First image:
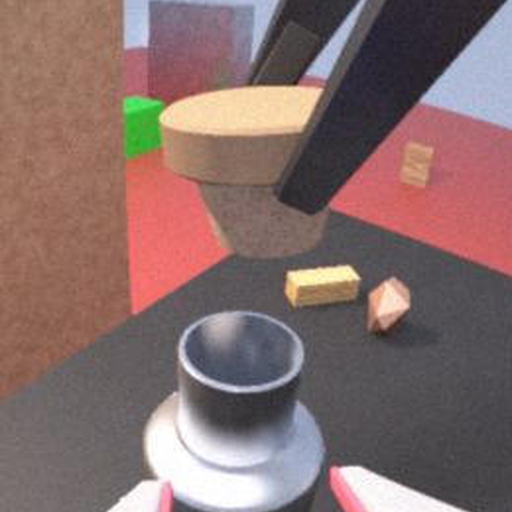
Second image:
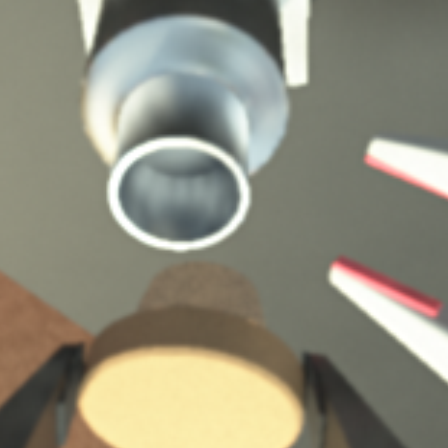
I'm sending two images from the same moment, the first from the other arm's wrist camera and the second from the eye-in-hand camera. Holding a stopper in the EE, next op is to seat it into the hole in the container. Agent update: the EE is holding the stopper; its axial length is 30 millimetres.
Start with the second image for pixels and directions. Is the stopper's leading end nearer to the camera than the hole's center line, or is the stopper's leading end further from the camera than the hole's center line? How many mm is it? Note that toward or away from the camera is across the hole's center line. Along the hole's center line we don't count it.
3 mm nearer

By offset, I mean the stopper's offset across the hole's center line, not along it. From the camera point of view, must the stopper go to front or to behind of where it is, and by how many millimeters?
To behind, 3 mm

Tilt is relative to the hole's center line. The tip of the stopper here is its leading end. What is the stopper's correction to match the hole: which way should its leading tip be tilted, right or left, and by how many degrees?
Left, 4 degrees

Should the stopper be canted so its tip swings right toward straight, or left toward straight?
Left

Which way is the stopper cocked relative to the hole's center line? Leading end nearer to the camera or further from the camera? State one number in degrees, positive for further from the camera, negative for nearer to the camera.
-6

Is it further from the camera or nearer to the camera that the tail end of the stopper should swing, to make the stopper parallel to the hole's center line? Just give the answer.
nearer
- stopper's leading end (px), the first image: (269, 233)
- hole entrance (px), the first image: (241, 347)
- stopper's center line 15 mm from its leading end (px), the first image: (266, 170)
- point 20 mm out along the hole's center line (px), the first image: (246, 285)
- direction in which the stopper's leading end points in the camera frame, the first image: [0.06, 0.86, 0.51]
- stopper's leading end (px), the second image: (203, 298)
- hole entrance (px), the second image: (178, 196)
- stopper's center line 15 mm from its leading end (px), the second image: (196, 355)
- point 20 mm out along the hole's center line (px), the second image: (175, 250)
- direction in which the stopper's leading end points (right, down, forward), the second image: [0.12, -0.76, 0.64]
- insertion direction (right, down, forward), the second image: [0.05, -0.69, 0.73]
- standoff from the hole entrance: 38 mm
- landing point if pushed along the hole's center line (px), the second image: (206, 188)
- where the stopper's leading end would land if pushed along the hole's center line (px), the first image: (256, 362)

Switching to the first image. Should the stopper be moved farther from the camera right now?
Yes

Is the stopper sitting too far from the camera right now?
No

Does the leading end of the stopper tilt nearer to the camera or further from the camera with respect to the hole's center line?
nearer
